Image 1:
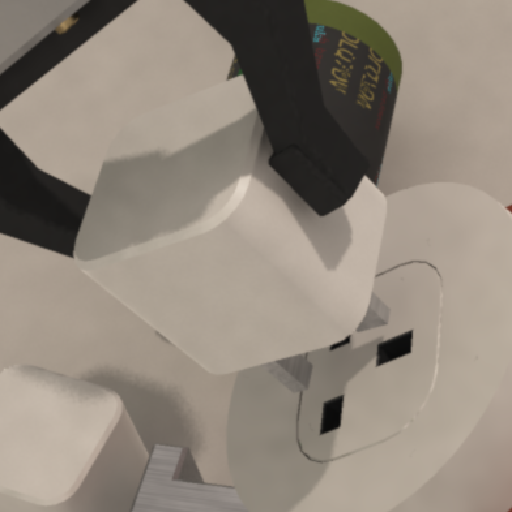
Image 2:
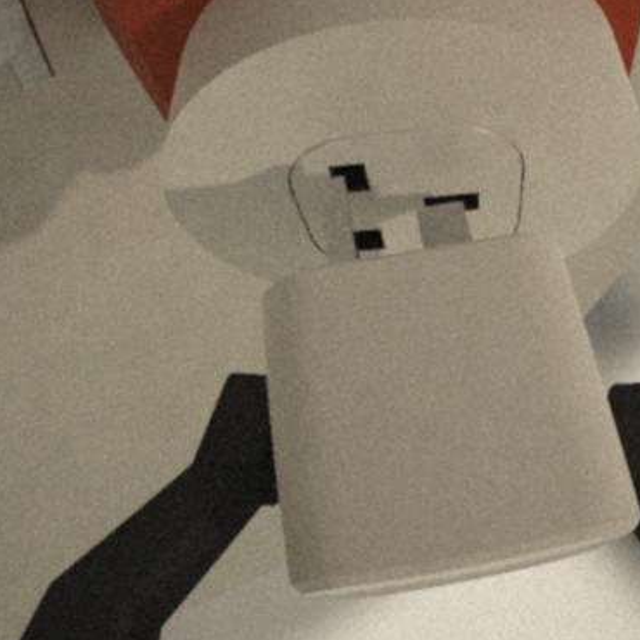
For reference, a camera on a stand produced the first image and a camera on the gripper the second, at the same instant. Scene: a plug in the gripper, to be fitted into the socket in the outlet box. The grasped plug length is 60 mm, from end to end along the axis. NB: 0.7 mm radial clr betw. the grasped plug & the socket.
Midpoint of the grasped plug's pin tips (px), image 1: [347, 329]
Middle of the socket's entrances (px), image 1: [368, 359]
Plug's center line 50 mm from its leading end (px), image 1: [202, 196]
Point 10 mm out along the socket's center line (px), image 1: [337, 338]
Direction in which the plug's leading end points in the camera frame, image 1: [0.52, 0.56, 0.64]
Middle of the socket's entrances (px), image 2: [410, 207]
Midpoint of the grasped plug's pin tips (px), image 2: [396, 216]
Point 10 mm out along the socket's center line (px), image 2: [413, 255]
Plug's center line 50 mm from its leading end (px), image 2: [453, 507]
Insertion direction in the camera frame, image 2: [-0.07, -0.83, 0.55]
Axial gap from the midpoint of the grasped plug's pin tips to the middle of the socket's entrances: 0.51 cm
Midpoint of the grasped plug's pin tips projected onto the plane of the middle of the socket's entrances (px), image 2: [395, 191]
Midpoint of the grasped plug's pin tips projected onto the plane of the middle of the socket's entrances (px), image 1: [363, 340]
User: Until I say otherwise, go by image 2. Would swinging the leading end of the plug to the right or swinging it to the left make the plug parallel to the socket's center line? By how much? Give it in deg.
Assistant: Right, 6.6°
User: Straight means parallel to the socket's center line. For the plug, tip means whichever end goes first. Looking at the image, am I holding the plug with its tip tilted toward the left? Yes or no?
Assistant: Yes
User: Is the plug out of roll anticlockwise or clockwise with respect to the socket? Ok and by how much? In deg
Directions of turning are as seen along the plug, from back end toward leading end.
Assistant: Clockwise, 2.9°
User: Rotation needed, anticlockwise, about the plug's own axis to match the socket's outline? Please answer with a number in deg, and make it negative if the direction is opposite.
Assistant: +2.9
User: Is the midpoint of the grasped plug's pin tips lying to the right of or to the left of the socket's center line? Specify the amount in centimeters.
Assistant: Left, 0.26 cm
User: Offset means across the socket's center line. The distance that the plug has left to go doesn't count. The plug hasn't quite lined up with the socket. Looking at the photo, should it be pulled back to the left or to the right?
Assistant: It should be pulled back to the right.
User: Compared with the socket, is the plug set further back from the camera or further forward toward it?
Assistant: Further forward
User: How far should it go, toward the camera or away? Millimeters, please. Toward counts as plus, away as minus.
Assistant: -5.7 mm
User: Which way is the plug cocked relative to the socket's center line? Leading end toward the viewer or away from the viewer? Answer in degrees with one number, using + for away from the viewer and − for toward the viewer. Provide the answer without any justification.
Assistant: +2.7
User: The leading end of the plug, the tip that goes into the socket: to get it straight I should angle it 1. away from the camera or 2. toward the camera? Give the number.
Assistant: 2
